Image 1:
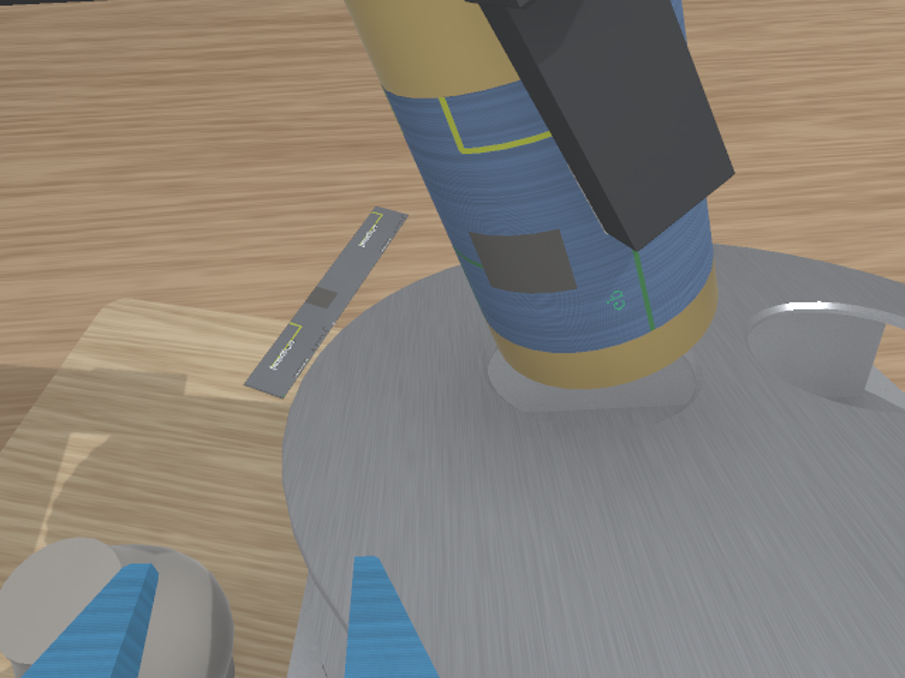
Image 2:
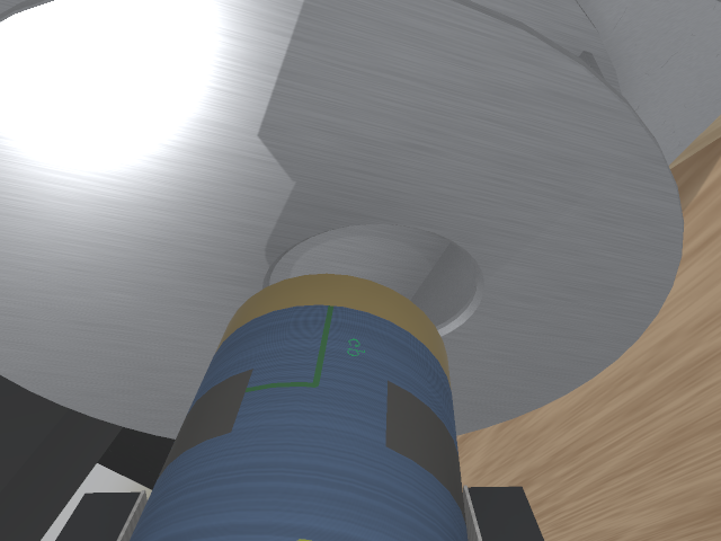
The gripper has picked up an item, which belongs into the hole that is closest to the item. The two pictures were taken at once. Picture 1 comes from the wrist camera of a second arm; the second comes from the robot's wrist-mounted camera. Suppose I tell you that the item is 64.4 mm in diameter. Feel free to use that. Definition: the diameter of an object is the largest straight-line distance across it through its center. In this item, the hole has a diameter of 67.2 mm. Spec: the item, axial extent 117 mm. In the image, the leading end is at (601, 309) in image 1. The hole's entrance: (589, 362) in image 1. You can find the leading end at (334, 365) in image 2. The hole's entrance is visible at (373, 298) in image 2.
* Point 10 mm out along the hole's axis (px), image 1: (591, 336)
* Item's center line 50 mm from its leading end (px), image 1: (559, 161)
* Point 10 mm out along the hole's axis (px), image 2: (374, 324)
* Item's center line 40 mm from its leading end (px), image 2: (315, 485)
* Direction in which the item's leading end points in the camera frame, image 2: [0.07, -0.52, 0.85]
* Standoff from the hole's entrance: 2.63 cm
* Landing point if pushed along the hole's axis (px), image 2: (335, 290)
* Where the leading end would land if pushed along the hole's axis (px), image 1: (595, 384)
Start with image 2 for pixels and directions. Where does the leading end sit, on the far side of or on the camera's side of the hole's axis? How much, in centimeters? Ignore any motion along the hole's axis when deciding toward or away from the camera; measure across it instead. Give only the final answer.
Camera's side, 0.47 cm
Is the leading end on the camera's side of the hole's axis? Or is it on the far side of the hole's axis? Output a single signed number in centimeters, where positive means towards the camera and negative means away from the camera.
+0.47
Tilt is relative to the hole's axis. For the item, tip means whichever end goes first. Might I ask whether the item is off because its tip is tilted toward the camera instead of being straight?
No
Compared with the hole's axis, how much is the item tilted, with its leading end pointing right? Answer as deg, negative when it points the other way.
+5
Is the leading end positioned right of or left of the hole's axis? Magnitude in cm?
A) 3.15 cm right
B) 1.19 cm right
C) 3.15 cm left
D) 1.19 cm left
D
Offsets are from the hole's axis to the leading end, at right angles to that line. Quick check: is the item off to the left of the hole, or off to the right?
It's off to the left.
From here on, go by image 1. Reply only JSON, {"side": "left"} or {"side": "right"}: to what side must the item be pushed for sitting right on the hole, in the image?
{"side": "left"}
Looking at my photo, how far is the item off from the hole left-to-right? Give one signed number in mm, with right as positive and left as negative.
+2.4 mm
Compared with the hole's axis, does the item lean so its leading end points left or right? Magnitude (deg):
Right, 15°
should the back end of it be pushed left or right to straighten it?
right
